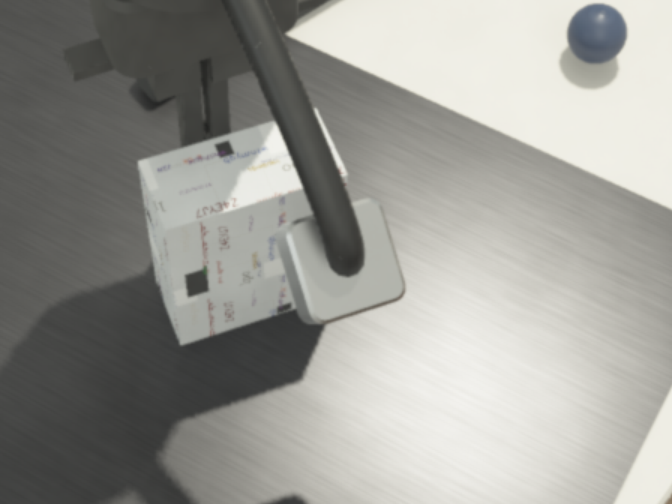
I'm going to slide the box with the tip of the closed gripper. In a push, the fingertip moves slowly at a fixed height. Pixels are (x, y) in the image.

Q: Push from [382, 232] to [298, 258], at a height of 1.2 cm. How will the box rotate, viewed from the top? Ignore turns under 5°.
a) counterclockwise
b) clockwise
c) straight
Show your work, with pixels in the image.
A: In the image, it goes mostly left.
The center of mass is at [245, 232]. Projected to the push's height, it's at [247, 274].
The push's line passes through the center of mass.
Pushing left, through the center of mass, slides it with almost no turn.
Answer: c
